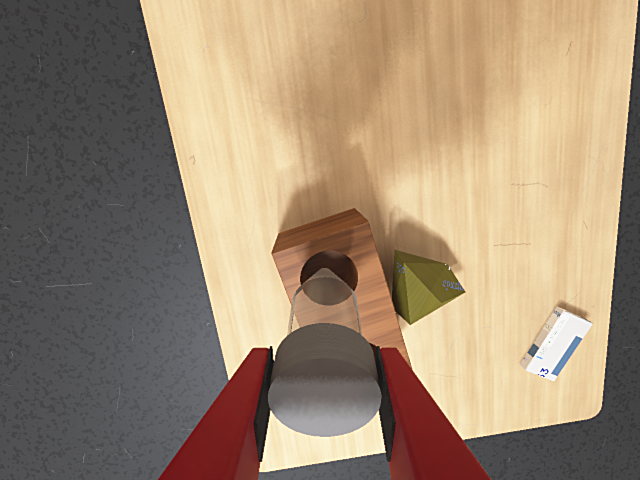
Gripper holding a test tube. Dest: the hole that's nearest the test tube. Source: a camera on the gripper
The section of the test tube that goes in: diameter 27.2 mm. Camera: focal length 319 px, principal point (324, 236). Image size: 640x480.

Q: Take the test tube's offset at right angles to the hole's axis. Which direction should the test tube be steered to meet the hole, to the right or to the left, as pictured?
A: It should be steered to the right.

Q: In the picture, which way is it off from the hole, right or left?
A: left

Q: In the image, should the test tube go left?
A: No

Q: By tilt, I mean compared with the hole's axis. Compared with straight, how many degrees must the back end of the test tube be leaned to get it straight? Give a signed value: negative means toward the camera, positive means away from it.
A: -11°

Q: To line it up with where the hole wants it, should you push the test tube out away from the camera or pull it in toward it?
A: Push out

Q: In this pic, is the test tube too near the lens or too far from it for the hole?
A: Too near

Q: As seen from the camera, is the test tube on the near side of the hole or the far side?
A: near

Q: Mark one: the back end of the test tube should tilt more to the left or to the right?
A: right

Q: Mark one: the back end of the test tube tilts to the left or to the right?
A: left

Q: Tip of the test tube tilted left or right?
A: Right
